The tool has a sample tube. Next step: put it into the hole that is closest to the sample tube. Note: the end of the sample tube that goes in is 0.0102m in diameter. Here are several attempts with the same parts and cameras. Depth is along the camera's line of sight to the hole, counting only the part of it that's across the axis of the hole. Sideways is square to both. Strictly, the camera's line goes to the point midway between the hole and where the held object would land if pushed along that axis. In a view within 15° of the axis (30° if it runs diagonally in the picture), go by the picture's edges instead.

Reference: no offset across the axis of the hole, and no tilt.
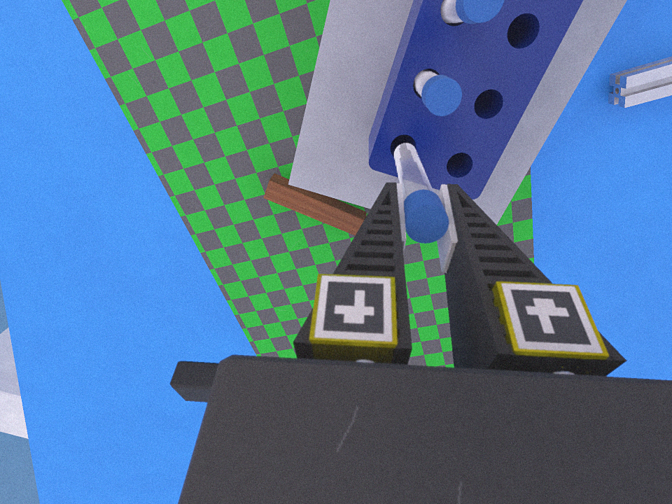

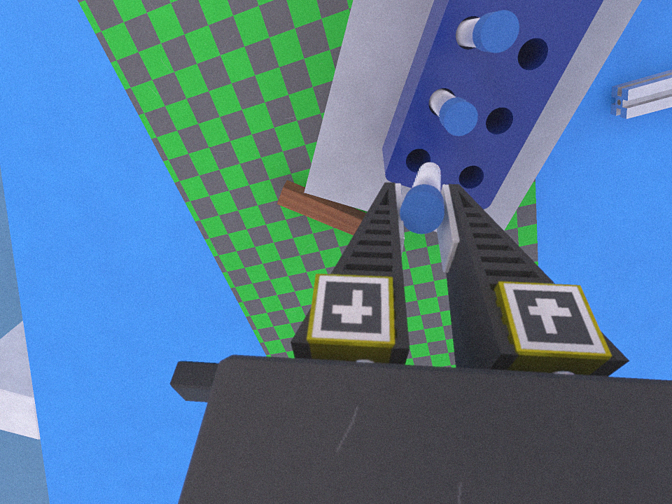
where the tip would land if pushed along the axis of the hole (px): (423, 160)

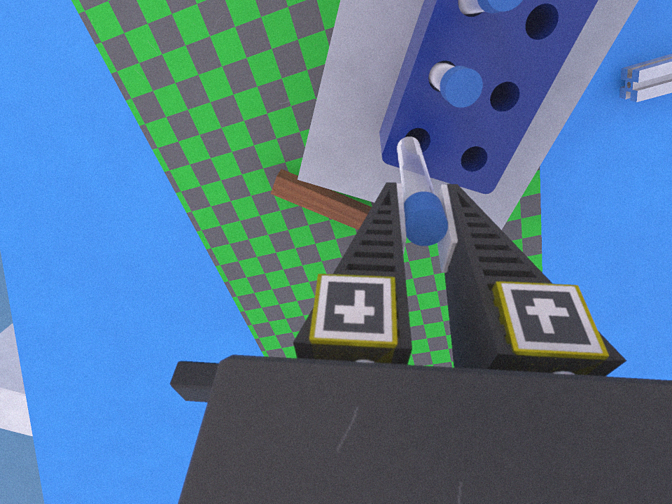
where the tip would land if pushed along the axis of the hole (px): (406, 141)

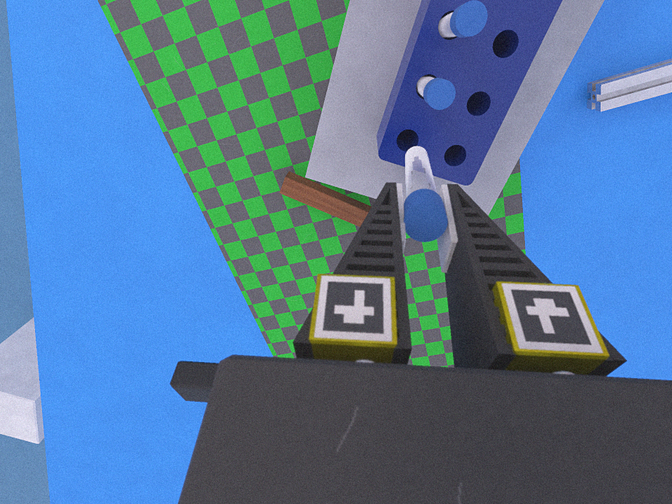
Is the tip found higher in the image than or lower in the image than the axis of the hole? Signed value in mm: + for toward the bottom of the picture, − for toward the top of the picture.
-2
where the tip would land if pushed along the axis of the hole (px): (406, 136)

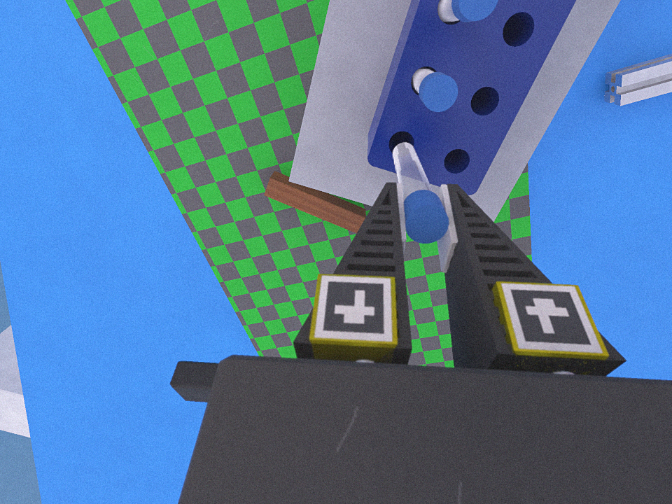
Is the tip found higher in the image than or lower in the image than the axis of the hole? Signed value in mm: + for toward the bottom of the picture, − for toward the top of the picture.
0
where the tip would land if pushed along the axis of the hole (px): (401, 144)
